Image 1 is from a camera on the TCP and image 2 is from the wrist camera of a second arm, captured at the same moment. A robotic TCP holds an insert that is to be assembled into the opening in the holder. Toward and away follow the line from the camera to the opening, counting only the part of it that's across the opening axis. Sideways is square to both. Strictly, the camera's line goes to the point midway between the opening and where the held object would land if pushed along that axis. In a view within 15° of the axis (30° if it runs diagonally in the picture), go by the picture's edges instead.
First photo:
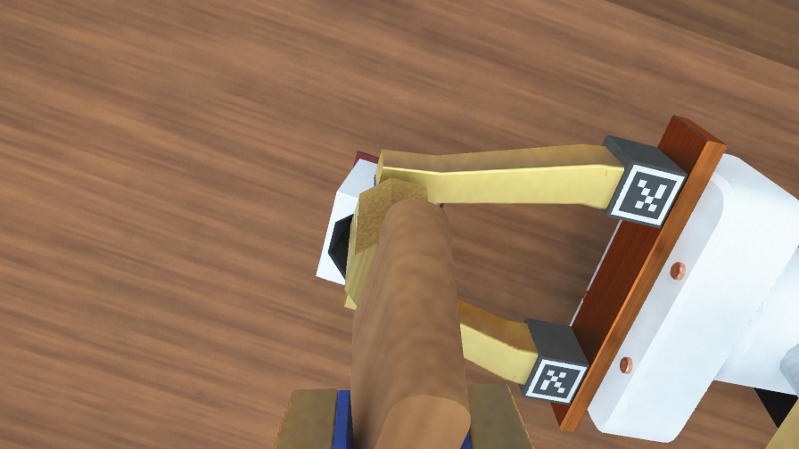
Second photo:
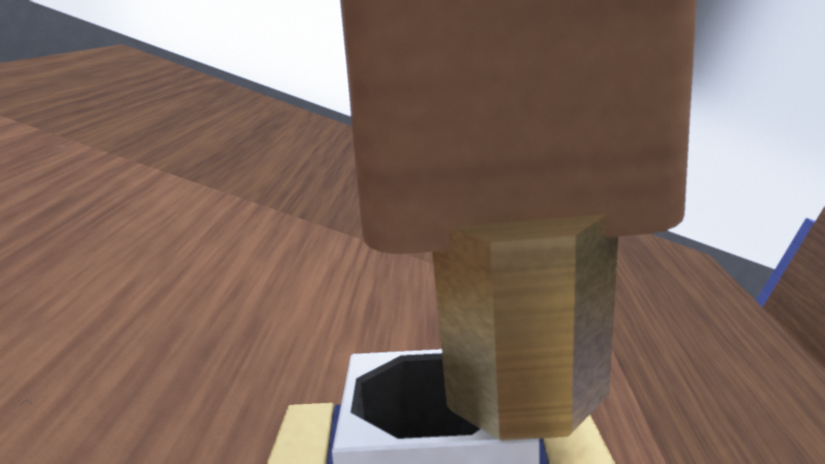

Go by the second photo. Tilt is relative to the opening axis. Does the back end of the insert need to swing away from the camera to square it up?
Yes

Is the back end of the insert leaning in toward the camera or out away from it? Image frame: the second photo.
toward

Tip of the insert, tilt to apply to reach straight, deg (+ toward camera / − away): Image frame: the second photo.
11°

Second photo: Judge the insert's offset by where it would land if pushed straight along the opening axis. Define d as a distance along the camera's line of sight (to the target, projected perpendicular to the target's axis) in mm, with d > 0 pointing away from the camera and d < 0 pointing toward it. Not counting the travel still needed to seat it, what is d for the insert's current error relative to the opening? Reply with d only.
-3

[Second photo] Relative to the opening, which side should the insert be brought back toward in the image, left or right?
Left
